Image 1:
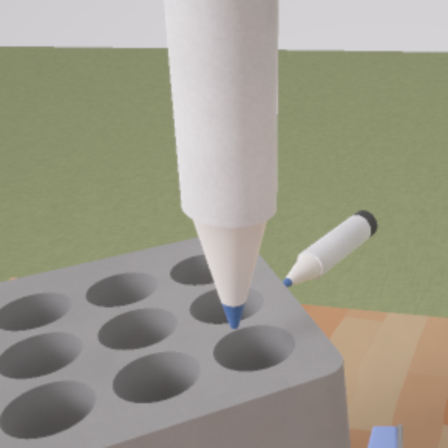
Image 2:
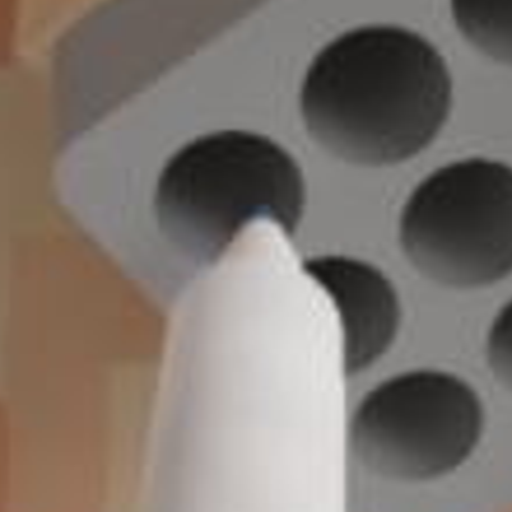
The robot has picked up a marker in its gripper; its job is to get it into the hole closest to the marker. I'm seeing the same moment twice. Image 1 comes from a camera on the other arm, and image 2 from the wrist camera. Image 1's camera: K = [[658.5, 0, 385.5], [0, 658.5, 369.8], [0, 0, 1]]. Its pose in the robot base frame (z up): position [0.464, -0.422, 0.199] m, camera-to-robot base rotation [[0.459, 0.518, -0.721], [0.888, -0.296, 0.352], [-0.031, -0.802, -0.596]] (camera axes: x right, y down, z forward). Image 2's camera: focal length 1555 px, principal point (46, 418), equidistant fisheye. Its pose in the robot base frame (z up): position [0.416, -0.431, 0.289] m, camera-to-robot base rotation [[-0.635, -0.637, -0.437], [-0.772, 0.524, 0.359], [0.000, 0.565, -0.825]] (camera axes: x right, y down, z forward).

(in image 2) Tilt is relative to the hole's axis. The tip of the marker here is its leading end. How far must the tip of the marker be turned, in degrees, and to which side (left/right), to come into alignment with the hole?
8 degrees, left

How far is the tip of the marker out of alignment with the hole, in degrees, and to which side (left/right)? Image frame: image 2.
8 degrees, right

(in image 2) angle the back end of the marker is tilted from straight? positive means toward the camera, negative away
+3°

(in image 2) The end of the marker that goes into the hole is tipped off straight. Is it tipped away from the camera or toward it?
away

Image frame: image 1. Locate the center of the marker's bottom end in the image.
(234, 326)

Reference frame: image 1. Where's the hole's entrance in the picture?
(254, 347)

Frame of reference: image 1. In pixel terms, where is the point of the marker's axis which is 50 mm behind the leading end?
(226, 107)

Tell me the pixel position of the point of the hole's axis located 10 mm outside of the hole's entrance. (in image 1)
(248, 311)

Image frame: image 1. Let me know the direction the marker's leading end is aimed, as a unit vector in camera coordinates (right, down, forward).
[-0.11, 0.77, 0.62]

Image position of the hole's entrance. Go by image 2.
(229, 199)

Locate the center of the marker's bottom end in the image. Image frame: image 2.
(262, 212)

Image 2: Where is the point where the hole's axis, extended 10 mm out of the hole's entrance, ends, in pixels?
(238, 235)

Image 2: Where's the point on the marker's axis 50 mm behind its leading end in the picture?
(247, 438)

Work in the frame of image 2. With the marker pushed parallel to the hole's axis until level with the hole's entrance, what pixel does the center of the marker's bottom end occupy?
(256, 190)

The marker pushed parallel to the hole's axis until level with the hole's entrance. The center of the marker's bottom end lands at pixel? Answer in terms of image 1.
(239, 349)
